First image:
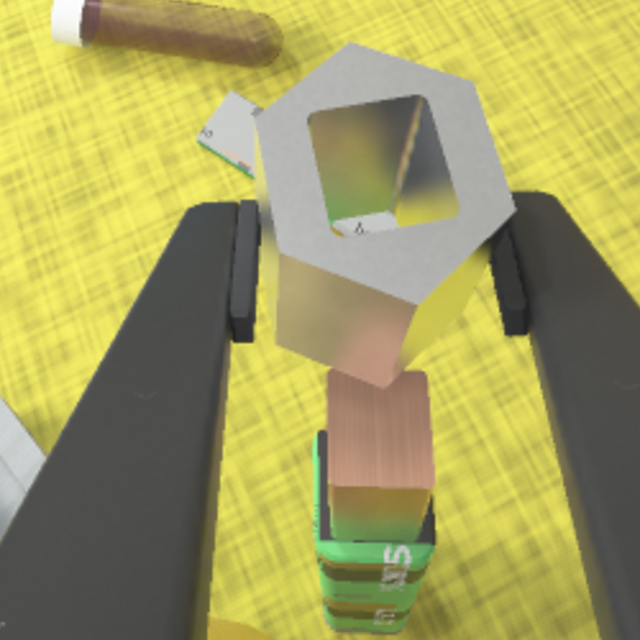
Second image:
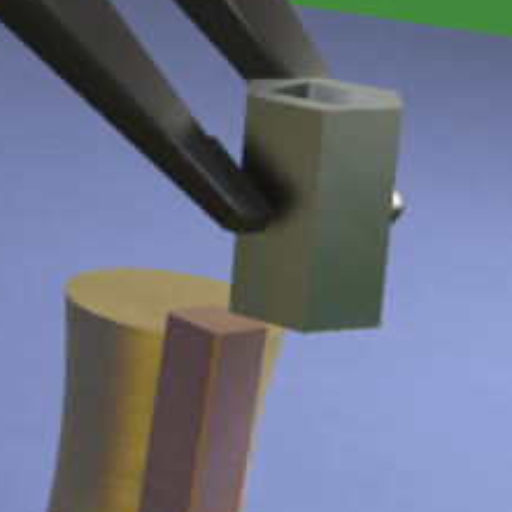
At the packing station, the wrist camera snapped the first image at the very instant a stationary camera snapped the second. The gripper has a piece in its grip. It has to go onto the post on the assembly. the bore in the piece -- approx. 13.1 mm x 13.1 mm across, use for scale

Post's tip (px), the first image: (379, 426)
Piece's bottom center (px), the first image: (357, 270)
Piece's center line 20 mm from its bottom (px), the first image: (369, 216)
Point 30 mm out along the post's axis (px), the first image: (385, 356)
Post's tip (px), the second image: (217, 318)
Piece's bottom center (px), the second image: (303, 308)
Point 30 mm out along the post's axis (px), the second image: (244, 147)
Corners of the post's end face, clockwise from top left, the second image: (165, 311), (216, 303), (270, 326), (219, 334)
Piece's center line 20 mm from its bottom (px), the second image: (314, 189)
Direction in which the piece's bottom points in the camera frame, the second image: [-0.05, 0.98, 0.21]
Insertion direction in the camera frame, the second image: [-0.12, 0.97, 0.20]
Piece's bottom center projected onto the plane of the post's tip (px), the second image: (297, 348)
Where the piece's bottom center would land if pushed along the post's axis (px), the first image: (356, 288)
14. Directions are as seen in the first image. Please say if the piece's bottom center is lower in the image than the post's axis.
No
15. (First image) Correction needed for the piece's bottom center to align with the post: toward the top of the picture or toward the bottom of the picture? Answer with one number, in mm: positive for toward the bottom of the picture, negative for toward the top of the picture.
16.1
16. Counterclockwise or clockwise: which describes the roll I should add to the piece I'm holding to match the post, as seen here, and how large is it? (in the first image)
Clockwise, 11°.
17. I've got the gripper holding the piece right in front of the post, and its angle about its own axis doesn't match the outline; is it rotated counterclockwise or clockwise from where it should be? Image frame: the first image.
It's rotated 11° counterclockwise from where it should be.
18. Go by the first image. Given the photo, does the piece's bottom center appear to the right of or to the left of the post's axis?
Left
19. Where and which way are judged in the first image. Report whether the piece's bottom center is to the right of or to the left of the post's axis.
Left
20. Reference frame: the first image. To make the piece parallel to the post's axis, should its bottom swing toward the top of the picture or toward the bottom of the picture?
Down
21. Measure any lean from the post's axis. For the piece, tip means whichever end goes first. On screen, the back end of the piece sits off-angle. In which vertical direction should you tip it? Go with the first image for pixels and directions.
Up
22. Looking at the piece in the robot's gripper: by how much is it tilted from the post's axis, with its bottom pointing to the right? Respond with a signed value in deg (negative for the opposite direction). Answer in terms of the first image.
-3
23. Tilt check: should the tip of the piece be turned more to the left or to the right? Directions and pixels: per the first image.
right
